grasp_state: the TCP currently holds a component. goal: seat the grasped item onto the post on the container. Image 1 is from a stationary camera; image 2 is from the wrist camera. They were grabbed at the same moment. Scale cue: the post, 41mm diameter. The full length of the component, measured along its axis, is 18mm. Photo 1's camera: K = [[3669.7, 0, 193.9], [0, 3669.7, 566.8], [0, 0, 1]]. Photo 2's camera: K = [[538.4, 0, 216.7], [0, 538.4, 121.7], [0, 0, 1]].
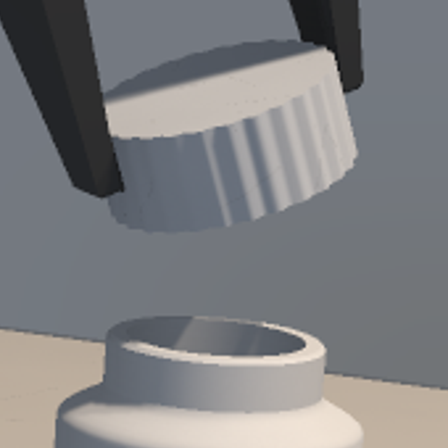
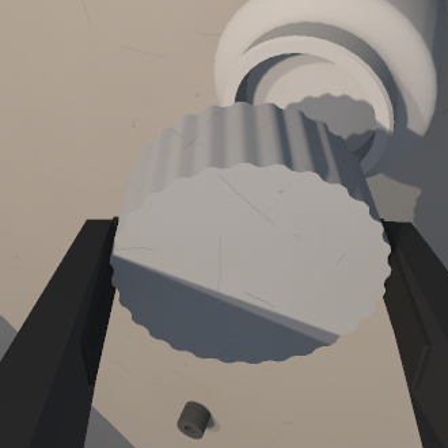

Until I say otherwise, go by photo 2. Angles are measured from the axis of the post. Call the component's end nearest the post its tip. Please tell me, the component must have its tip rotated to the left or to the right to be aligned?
To the right.

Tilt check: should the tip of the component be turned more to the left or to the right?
right

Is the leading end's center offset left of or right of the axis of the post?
left

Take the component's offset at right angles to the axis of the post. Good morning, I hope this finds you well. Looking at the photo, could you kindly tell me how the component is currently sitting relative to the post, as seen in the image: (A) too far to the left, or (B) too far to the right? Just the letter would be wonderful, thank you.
A

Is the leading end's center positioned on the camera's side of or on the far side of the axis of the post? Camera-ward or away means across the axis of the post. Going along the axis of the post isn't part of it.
far side

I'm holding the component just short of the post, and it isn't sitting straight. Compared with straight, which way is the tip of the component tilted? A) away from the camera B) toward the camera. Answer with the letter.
A

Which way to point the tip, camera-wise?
Toward the camera.
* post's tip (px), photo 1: x=216, y=337
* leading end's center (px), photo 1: x=233, y=180
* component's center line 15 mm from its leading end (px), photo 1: x=214, y=105
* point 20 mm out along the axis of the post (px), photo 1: x=224, y=231
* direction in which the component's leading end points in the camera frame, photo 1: [0.24, 0.88, 0.42]
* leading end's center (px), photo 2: x=246, y=205
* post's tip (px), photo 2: x=301, y=120
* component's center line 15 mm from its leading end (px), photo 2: x=248, y=261
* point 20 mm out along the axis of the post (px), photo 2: x=277, y=167
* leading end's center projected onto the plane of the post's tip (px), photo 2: x=284, y=133
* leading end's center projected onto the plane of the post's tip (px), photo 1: x=222, y=331

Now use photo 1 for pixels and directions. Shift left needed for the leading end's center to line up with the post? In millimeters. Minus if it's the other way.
1.0

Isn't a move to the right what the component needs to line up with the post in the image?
No

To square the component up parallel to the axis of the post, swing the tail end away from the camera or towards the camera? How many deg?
away, 11°

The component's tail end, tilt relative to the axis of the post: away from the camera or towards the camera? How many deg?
towards, 11°
